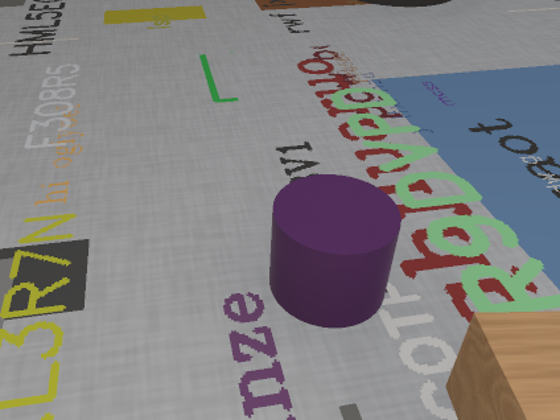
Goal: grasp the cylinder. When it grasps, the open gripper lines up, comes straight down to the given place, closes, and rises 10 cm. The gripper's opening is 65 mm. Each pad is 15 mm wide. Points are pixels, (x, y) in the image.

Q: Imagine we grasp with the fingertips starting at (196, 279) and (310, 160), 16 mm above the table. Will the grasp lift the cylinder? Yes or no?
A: No
